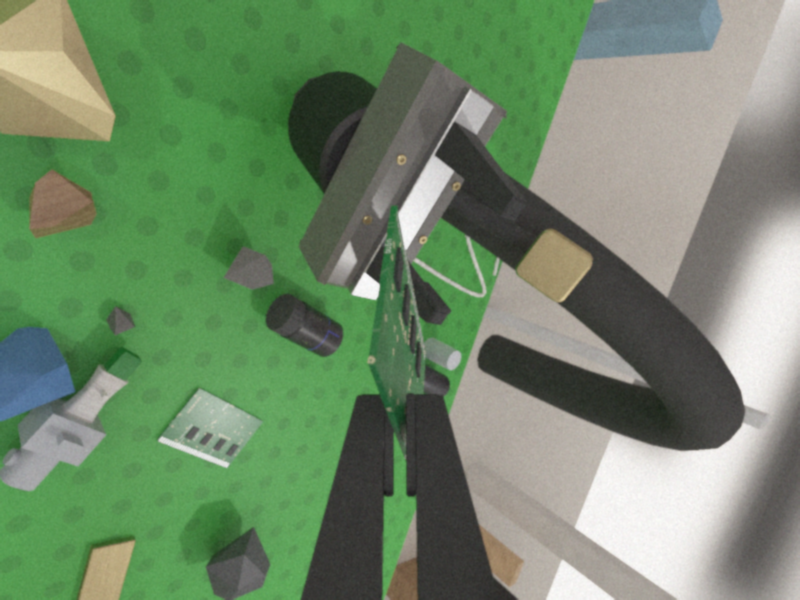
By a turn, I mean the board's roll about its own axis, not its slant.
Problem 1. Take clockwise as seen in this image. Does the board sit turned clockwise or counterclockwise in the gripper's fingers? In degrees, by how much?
8 degrees counterclockwise
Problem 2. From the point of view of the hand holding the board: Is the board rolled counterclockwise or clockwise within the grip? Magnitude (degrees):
8 degrees counterclockwise
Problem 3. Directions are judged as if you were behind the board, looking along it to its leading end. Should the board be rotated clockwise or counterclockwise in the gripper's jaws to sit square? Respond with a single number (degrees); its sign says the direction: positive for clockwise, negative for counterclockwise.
8
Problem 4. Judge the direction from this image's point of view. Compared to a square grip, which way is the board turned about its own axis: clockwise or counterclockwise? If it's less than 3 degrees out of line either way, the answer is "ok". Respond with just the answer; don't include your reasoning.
counterclockwise
